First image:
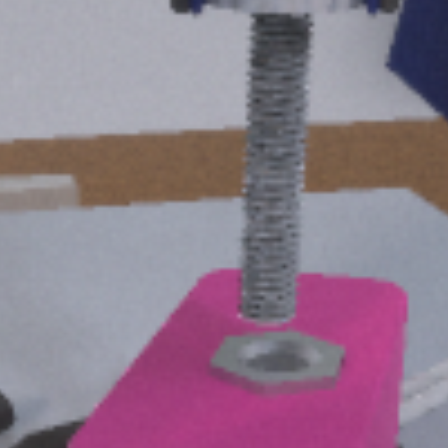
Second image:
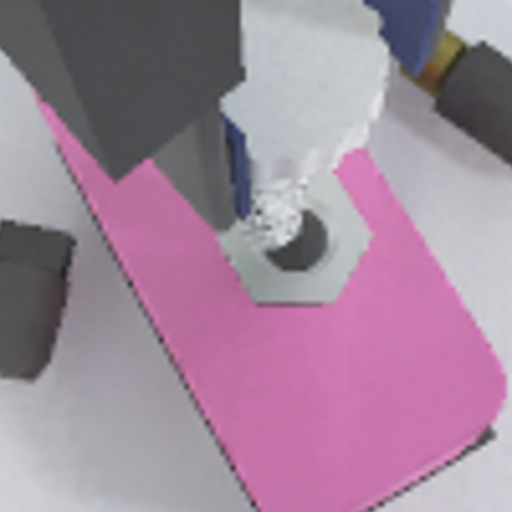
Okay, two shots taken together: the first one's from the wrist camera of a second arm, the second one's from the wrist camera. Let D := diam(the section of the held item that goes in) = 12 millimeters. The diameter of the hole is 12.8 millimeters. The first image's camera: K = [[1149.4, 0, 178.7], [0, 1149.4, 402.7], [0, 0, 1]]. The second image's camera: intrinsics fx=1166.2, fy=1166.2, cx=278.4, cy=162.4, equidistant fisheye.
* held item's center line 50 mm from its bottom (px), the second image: (273, 112)
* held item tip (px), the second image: (269, 217)
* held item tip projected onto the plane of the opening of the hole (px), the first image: (266, 348)
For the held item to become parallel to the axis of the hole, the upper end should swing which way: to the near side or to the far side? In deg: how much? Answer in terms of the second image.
far side, 1°
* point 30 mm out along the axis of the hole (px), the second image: (292, 181)
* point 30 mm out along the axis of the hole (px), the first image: (282, 211)
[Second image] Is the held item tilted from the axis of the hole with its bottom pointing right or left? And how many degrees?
left, 2°
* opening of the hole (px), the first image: (278, 355)
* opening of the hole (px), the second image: (294, 236)
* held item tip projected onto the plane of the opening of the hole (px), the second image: (271, 230)
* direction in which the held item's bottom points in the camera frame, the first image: [-0.01, 0.89, 0.46]
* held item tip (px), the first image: (267, 314)
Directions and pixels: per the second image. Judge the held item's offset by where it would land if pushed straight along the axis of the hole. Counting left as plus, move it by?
-4 mm
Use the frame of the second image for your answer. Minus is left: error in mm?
-4 mm
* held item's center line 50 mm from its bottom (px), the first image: (279, 63)
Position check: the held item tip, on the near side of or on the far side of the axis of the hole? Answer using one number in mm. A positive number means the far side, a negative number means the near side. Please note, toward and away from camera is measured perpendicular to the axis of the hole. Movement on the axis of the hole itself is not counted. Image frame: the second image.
1
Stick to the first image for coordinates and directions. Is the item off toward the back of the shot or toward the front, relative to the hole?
Toward the back
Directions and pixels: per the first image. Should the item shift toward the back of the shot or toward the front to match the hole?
Toward the front
